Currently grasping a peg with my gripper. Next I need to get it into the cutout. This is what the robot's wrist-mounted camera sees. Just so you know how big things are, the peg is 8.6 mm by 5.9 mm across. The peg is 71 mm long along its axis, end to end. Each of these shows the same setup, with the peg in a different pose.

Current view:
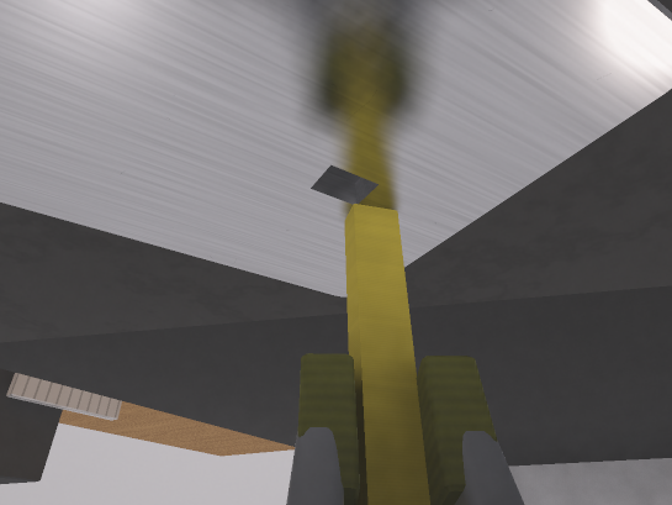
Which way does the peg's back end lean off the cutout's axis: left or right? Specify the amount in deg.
0°
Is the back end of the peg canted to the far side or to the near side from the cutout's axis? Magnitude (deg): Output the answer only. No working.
0°
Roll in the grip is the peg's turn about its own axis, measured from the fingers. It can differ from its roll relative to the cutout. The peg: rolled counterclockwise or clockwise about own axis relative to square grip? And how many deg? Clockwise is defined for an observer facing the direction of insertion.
Clockwise, 15°
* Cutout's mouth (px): (344, 186)

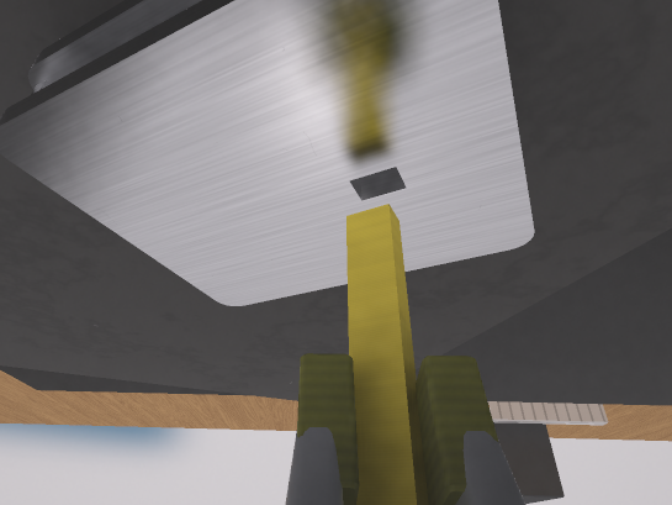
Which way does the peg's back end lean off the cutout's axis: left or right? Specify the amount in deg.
0°
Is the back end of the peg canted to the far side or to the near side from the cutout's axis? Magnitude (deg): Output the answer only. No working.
Near side, 1°
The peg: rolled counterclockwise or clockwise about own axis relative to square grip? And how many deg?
Counterclockwise, 27°
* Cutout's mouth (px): (378, 184)

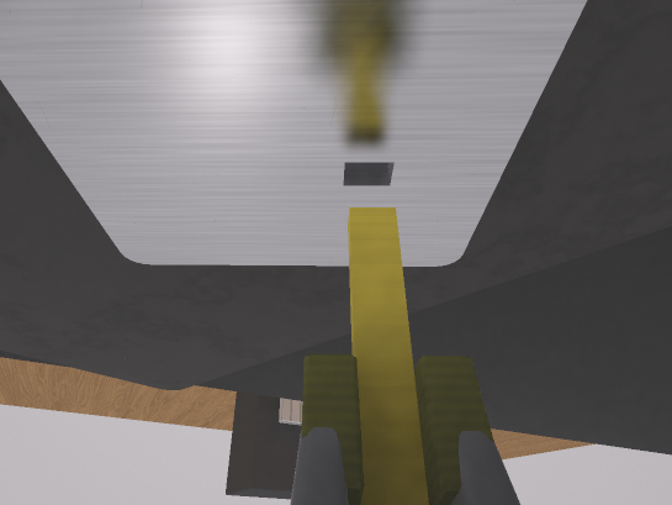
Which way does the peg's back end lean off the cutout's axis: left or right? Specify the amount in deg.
0°
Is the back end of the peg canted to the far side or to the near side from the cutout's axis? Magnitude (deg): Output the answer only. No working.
0°
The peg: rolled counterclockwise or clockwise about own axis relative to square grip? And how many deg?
0°
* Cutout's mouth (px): (368, 174)

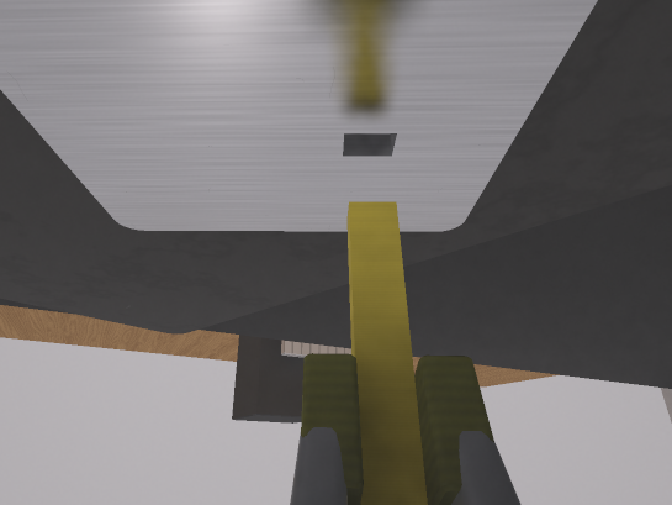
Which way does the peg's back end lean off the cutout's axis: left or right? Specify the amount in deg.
Right, 1°
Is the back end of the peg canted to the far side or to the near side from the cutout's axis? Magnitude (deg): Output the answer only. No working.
Near side, 4°
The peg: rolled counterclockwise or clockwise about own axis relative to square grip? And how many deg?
Clockwise, 1°
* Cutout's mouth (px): (368, 145)

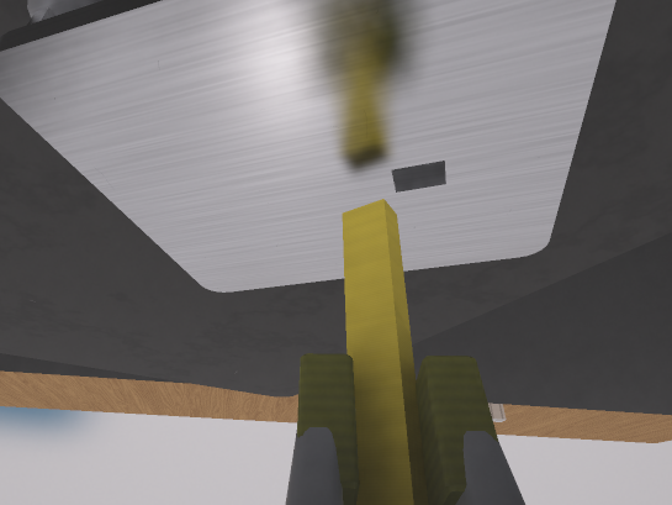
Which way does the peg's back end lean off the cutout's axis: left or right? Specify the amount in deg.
0°
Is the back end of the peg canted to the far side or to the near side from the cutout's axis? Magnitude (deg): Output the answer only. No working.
Far side, 1°
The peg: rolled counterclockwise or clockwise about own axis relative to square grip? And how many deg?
Counterclockwise, 31°
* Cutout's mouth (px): (419, 177)

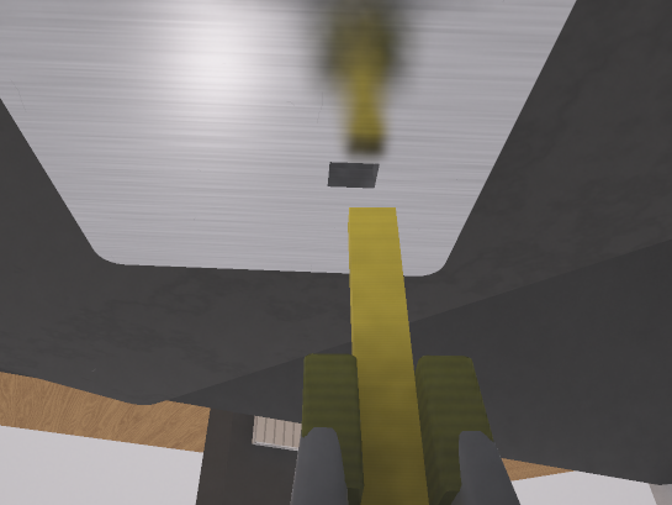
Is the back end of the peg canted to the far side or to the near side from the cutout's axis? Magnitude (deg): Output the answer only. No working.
Far side, 3°
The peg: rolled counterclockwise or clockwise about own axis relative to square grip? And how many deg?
0°
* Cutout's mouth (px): (352, 175)

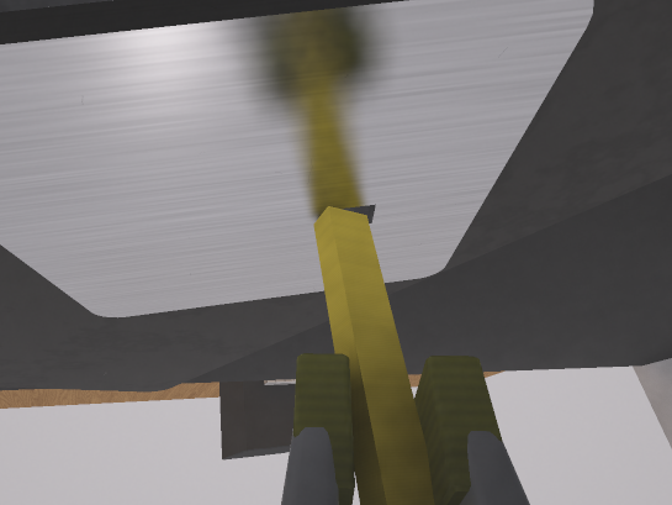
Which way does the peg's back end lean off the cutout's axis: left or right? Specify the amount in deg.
Right, 1°
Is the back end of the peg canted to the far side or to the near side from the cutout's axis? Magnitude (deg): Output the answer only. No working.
Near side, 7°
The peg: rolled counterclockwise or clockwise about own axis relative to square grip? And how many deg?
Clockwise, 29°
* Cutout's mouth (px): (349, 217)

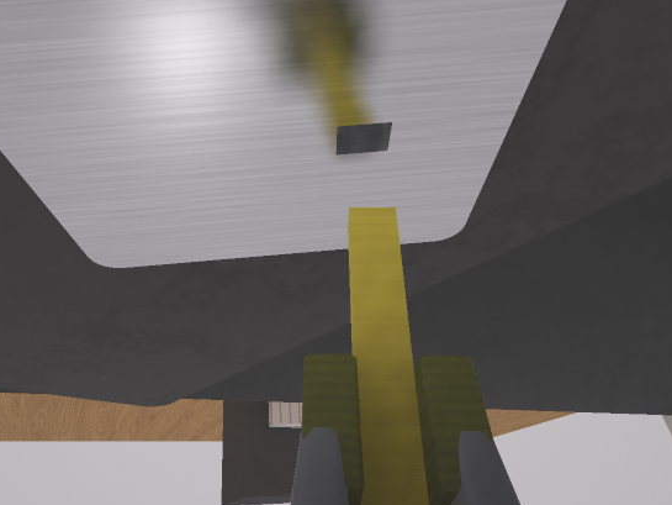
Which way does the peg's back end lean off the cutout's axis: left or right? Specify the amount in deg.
Left, 6°
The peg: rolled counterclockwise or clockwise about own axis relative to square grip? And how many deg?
0°
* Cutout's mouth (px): (363, 139)
